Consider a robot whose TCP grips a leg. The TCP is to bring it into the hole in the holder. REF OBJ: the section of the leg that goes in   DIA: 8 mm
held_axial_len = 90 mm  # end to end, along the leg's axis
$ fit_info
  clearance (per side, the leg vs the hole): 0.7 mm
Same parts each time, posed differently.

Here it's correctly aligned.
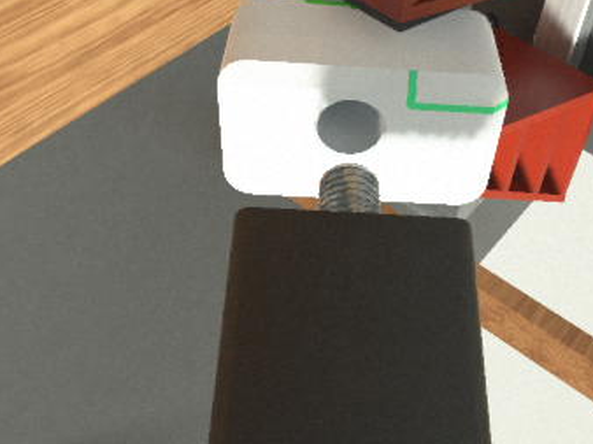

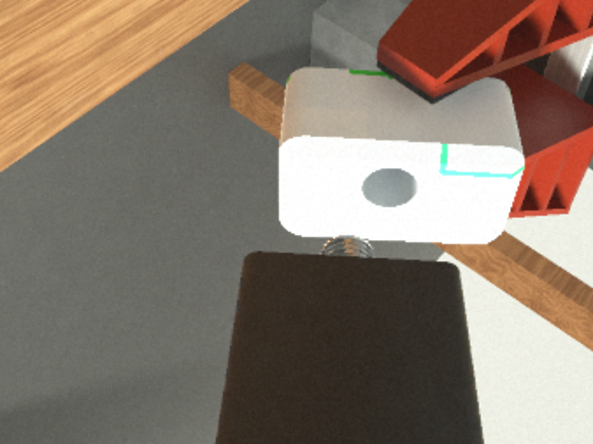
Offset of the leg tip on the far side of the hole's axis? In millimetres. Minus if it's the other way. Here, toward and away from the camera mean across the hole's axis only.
-7.6

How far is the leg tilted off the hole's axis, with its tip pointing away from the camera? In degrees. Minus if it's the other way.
17

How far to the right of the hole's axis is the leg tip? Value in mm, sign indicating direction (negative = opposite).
-6.5

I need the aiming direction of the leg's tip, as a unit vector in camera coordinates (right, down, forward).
[0.00, -0.54, 0.84]

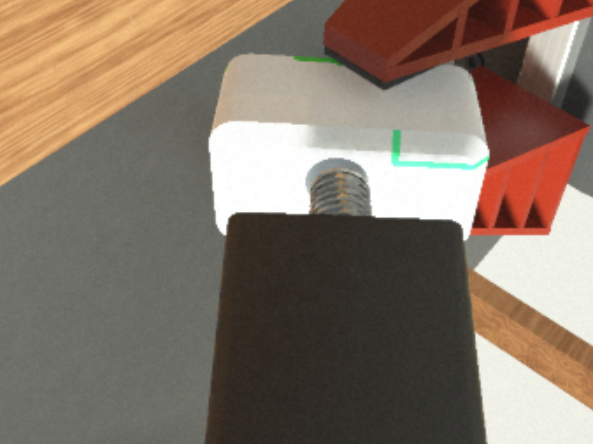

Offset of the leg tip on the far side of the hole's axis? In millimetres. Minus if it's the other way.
-7.1

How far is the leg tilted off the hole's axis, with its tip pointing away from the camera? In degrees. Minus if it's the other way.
1

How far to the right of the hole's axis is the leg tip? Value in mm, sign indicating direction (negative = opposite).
0.5

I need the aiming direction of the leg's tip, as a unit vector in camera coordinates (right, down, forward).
[-0.01, -0.70, 0.71]

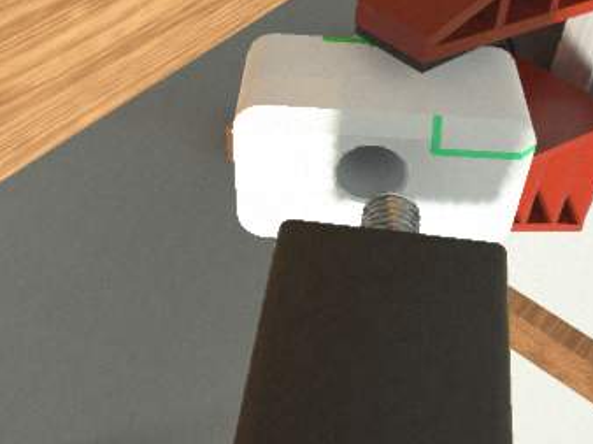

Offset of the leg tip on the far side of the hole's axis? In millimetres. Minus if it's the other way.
3.1

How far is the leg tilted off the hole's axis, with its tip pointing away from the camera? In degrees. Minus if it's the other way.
5

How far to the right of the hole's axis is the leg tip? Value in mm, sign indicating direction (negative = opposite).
2.6

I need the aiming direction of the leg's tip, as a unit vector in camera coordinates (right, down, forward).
[0.10, -0.65, 0.76]

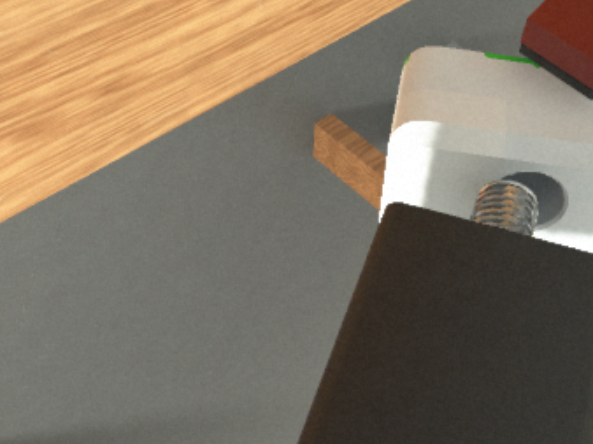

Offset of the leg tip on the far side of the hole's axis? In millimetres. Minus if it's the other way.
-0.7

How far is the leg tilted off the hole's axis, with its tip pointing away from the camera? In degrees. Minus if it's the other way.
2

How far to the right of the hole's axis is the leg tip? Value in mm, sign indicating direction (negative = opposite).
-2.3

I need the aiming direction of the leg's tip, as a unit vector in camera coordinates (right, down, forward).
[0.31, -0.67, 0.67]

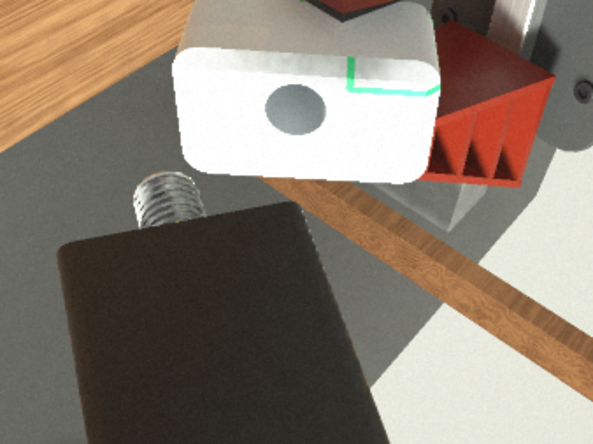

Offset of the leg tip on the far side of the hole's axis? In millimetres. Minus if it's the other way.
-0.7

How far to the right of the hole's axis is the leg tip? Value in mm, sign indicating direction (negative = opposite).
-15.1

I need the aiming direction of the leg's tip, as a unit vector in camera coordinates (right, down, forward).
[-0.33, -0.69, 0.64]

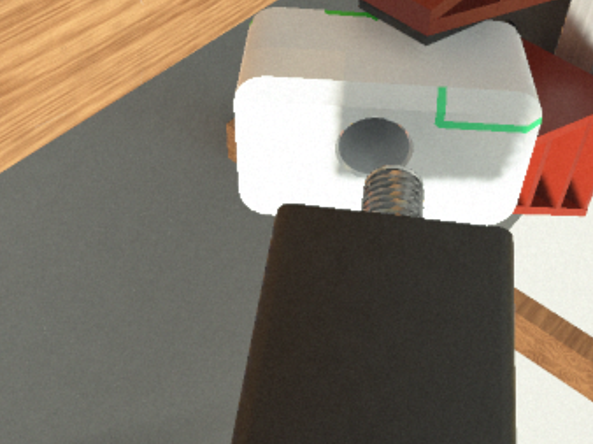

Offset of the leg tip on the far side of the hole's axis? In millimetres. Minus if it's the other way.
2.0

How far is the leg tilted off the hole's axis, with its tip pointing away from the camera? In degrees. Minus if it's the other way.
0

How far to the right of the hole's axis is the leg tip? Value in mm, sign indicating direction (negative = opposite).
2.4

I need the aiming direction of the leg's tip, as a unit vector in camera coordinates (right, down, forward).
[0.10, -0.71, 0.70]

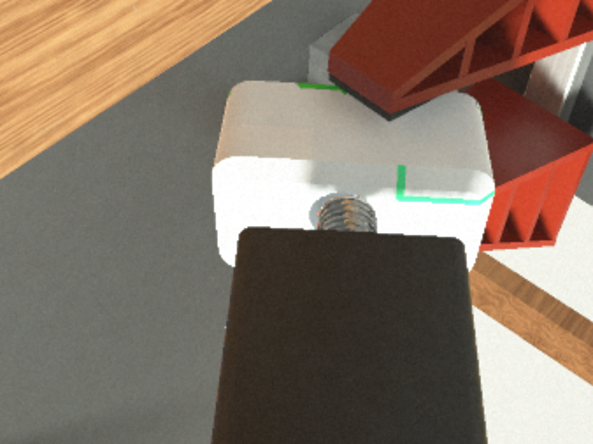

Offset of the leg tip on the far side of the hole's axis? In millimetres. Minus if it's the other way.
-5.4

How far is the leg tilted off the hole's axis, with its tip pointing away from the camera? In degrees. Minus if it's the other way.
8

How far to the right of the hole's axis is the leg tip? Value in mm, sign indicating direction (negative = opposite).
0.9

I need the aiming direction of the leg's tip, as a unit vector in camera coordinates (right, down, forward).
[0.00, -0.64, 0.77]
